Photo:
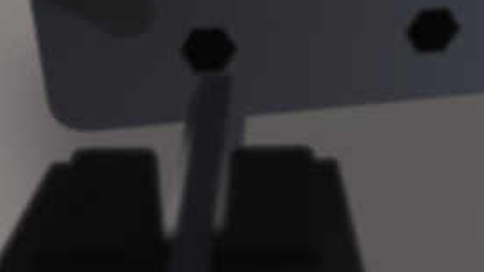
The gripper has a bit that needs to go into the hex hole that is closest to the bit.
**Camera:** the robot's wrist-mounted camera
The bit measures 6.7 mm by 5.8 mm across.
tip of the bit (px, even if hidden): x=219, y=97
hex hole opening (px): x=207, y=50
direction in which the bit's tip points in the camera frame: [-0.04, -0.48, 0.88]
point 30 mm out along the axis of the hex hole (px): x=241, y=209
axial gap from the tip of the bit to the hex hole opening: 8 mm
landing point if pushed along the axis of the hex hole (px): x=210, y=59
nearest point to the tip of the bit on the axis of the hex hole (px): x=215, y=87

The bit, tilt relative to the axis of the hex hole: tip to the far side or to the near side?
far side

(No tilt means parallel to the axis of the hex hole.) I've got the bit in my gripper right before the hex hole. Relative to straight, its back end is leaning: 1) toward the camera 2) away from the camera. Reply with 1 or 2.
1

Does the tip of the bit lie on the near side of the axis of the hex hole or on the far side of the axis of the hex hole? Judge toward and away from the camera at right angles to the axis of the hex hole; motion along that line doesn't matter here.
far side

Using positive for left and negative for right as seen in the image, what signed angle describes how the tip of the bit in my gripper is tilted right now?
-8°

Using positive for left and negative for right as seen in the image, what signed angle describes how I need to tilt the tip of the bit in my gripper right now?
8°
